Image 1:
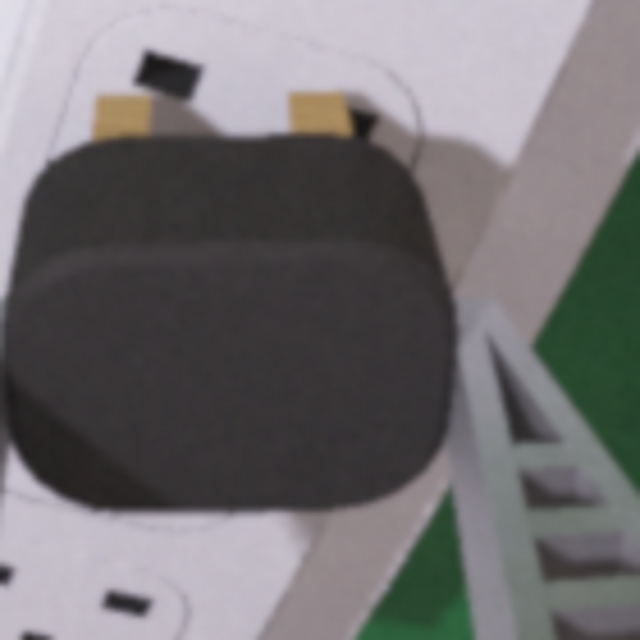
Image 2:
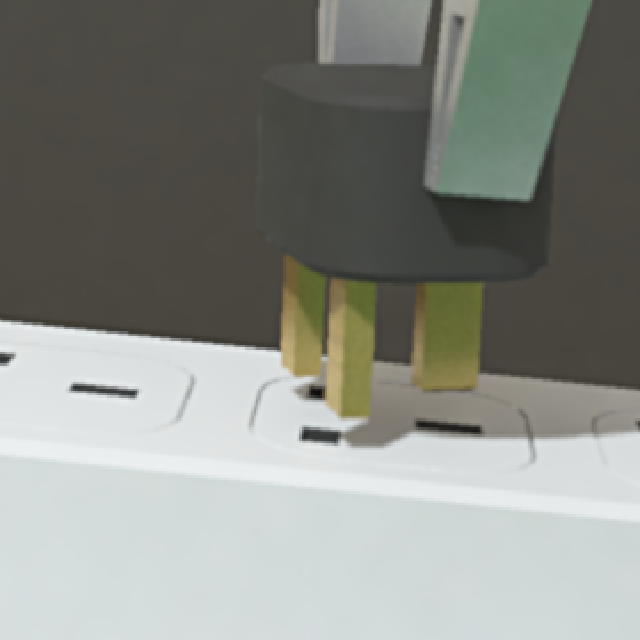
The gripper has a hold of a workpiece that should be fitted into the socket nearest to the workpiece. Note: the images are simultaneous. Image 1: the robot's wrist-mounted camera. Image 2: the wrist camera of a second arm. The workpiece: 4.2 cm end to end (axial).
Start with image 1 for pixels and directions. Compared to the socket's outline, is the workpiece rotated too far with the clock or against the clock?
against
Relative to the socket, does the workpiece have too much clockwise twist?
No.
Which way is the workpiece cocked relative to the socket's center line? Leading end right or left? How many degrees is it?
1° left
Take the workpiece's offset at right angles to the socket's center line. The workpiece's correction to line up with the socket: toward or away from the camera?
Away
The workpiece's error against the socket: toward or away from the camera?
Toward
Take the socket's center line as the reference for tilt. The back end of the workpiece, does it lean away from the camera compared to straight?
No
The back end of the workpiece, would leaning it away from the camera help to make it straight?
Yes
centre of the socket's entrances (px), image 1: [231, 164]
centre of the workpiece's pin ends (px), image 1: [219, 177]
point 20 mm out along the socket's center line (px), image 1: [233, 262]
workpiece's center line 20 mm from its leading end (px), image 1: [224, 270]
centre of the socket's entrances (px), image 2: [393, 421]
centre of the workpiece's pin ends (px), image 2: [391, 390]
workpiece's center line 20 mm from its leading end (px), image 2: [398, 243]
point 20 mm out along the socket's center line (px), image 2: [410, 276]
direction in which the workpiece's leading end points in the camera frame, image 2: [-0.05, 0.99, 0.15]
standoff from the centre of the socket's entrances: 5 mm
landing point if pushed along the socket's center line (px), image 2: [387, 424]
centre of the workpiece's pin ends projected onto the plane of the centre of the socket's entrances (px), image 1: [219, 155]
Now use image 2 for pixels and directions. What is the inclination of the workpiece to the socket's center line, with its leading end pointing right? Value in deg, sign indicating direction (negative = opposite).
+4
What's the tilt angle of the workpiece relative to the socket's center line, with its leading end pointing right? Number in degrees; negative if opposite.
+4
